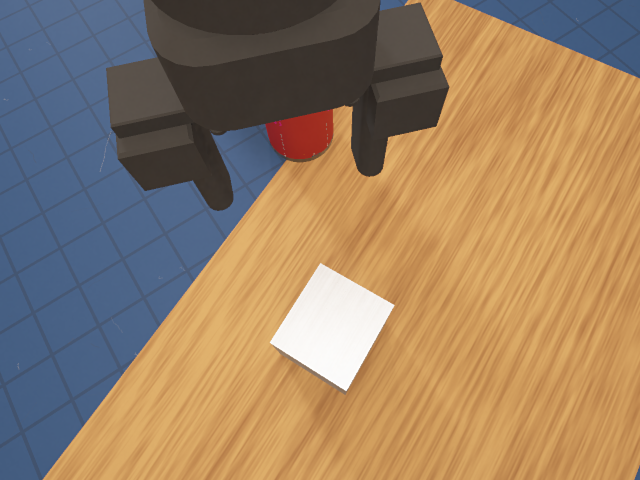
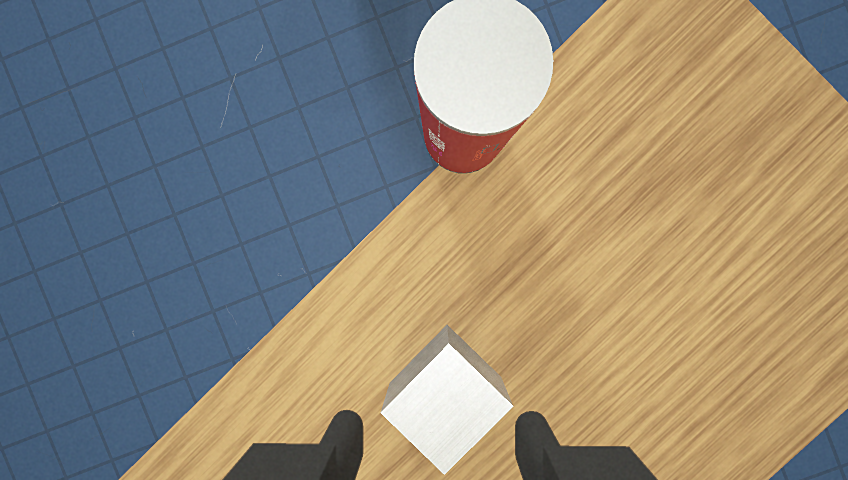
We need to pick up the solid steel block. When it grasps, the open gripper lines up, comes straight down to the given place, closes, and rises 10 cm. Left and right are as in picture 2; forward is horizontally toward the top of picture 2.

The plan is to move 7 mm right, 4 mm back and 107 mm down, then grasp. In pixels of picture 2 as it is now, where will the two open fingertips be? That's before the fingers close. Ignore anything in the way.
(408, 354) and (495, 354)

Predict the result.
The fingers miss it, and close on air.

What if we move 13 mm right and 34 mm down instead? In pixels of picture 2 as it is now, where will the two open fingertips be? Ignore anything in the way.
(410, 397) and (532, 397)

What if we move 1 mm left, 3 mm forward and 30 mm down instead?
(373, 393) and (497, 394)

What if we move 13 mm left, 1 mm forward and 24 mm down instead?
(339, 402) and (467, 403)

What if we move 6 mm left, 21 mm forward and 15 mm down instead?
(353, 358) and (489, 358)

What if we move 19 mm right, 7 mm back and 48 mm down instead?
(427, 400) and (540, 400)

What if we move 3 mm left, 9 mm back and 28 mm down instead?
(369, 425) and (494, 426)
